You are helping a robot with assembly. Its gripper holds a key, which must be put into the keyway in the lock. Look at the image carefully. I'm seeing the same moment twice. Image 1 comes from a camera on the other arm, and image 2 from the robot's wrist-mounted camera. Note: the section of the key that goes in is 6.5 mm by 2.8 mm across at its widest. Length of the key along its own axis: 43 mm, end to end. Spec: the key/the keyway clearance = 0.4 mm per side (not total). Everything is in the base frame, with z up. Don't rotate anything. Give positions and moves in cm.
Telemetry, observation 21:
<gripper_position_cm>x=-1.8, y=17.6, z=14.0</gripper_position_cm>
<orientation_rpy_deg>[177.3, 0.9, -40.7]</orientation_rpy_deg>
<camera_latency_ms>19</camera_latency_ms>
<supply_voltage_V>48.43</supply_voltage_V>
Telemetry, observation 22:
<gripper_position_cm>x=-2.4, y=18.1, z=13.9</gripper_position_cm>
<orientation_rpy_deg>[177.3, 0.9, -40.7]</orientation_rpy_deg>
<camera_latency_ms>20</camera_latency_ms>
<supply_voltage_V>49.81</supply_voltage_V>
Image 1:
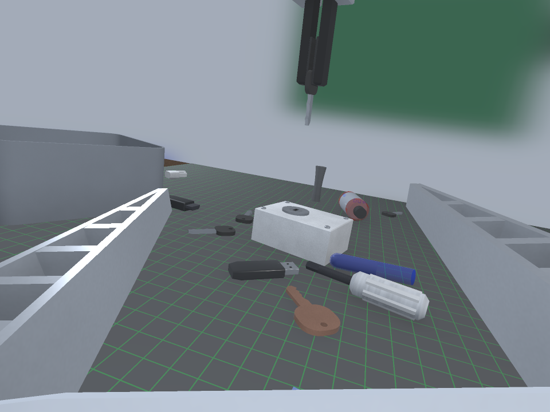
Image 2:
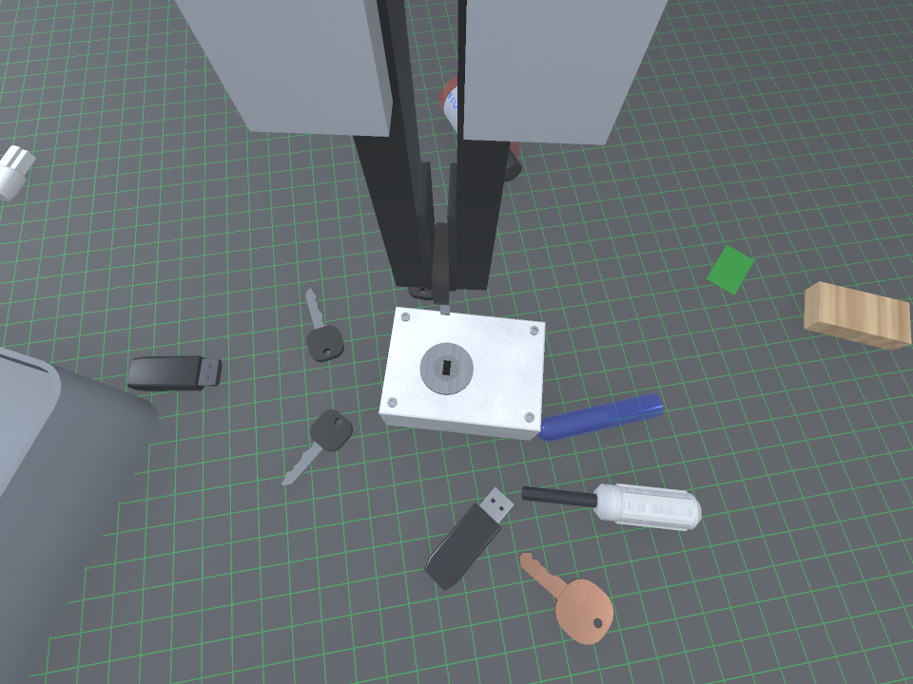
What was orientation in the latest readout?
[177.3, 0.9, -40.7]
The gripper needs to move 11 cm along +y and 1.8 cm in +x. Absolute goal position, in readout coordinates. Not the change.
x=-0.6, y=29.1, z=13.9
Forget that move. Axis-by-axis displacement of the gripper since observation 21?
x=-0.6, y=0.5, z=-0.1
